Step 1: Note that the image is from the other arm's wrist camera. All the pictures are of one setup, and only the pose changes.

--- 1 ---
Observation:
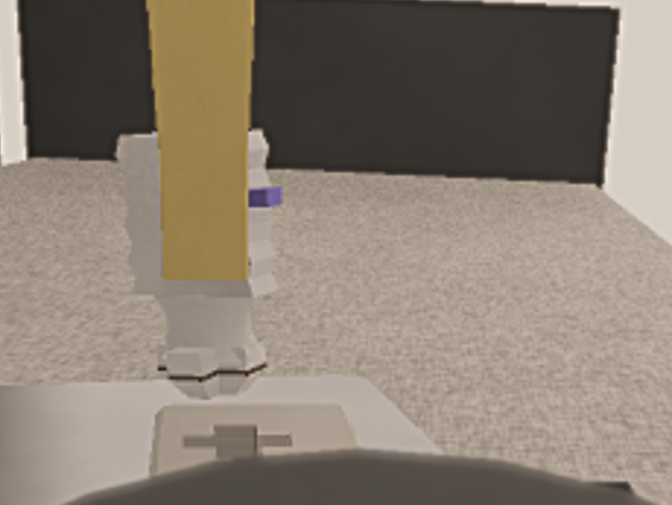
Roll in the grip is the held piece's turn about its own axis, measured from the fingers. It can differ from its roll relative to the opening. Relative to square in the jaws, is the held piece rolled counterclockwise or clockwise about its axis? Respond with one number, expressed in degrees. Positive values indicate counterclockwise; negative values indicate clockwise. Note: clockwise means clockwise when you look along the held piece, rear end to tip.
-31
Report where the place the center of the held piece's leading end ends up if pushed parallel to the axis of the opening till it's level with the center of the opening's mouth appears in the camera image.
(215, 434)
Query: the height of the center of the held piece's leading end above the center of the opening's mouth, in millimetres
9

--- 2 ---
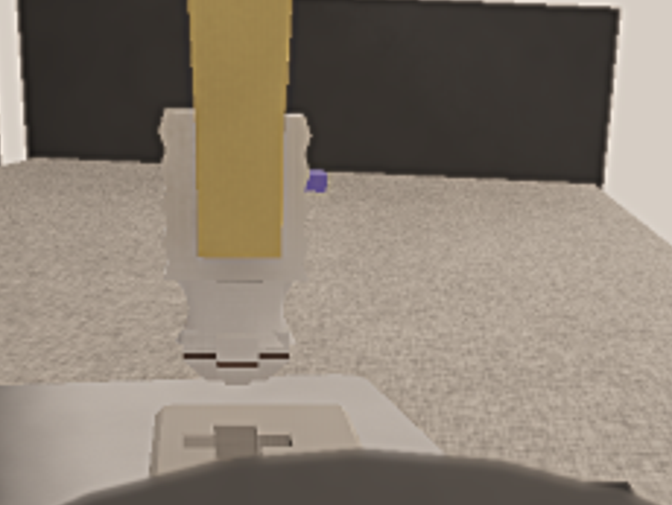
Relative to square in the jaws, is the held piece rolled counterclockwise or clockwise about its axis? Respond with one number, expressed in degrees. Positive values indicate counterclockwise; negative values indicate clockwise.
0
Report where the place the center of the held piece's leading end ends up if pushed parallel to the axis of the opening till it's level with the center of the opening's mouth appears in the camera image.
(236, 440)
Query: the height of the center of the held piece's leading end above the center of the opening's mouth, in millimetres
13
